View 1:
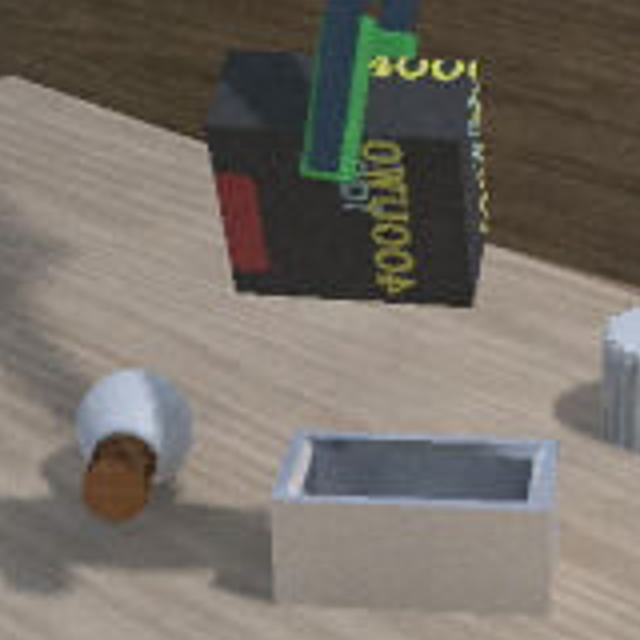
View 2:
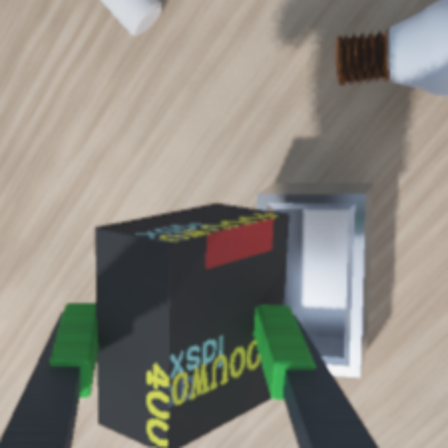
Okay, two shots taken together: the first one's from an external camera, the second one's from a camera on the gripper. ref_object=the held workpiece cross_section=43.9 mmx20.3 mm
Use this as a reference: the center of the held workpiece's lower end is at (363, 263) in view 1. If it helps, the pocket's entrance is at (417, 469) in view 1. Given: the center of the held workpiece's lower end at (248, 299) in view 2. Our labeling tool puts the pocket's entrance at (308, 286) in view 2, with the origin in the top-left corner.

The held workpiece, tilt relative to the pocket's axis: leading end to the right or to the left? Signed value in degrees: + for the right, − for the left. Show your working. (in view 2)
Leading end at (248, 299)
30 mm back along its center line: (164, 329)
If it were straight, that would be at (213, 338)
The difference has a component of 52.1 px to the left
At about 4.64 px/mm, that's 52.1 / 4.64 = 11.2 mm
Its tail end leans asin(11.2 / 30) = 22° that way, so its leading end points to the right
Answer: 22

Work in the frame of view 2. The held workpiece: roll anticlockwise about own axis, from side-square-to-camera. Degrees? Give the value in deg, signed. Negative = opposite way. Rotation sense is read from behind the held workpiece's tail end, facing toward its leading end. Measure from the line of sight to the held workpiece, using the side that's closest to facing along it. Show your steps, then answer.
Across its leading end, its midline runs from (243, 383) to (252, 207)
Square to the camera, that would run from (280, 385) to (216, 213)
So it's rolled about 28° clockwise
Answer: -28

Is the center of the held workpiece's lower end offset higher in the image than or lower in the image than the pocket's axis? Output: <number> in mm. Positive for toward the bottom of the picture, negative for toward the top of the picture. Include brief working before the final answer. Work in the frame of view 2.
Leading end at (248, 299), pocket at (308, 286)
Gap along the axis ≈ 46.0 mm
Pushed straight in, it lands at (285, 257)
Its miss has a component of 27.1 px toward the top of the picture
Scale that way ≈ 3.31 px/mm
Offset = 27.1 / 3.31 = 8.2 mm
Answer: -8.2

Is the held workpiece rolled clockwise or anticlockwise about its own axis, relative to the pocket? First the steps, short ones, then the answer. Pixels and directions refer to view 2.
Across its leading end, its midline runs from (243, 383) to (252, 207)
Matched to the pocket, that would run from (248, 385) to (247, 207)
So it's rolled about 4° clockwise
Answer: clockwise
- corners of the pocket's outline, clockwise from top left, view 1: (313, 441), (534, 449), (527, 497), (297, 489)
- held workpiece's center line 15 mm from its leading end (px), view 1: (355, 202)
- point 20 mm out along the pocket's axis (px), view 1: (415, 376)
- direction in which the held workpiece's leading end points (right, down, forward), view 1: [0.03, 0.61, 0.79]
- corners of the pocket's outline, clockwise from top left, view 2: (273, 210), (347, 211), (343, 360), (273, 354)
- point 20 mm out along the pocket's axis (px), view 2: (296, 305)
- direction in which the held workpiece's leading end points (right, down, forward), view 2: [0.67, -0.22, 0.70]
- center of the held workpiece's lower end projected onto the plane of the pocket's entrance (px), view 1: (370, 483)
